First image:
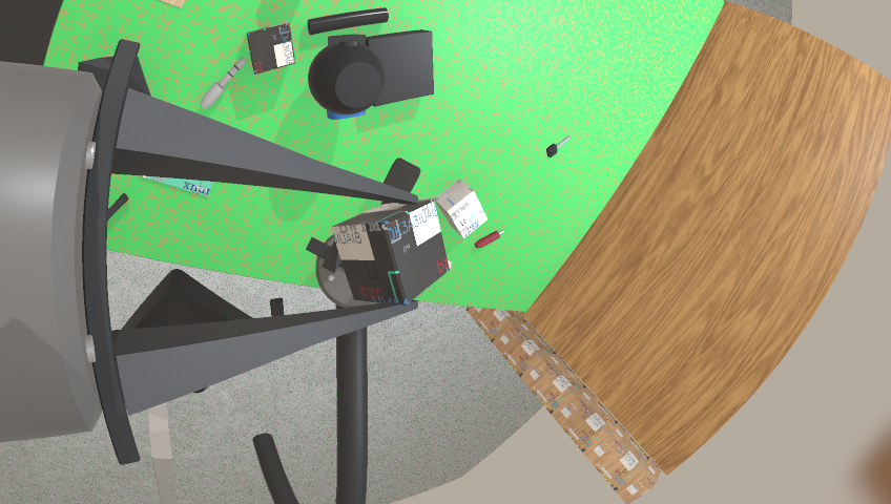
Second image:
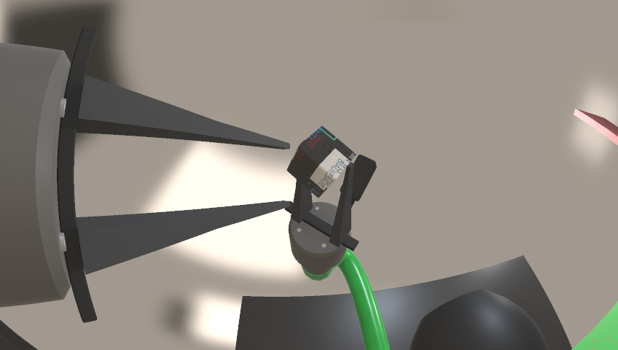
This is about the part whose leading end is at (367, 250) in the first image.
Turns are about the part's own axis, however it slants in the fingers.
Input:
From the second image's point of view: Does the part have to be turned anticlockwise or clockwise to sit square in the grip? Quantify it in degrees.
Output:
anticlockwise, 22°
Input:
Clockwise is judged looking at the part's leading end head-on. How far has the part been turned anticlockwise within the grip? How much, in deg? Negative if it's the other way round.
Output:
-22
